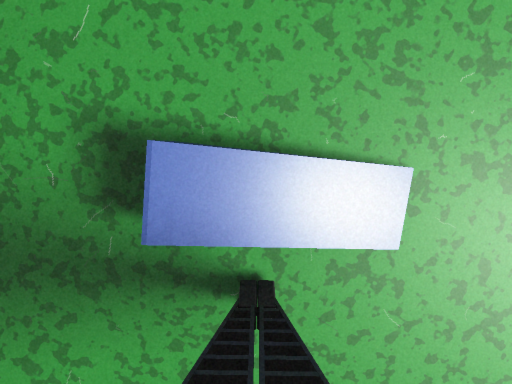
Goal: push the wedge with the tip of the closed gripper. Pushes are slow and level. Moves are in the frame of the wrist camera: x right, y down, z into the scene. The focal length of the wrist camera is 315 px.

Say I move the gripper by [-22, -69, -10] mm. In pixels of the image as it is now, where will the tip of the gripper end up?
[212, 153]

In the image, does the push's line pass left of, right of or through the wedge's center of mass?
Left of it

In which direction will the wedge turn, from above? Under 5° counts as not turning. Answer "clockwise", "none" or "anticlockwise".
clockwise
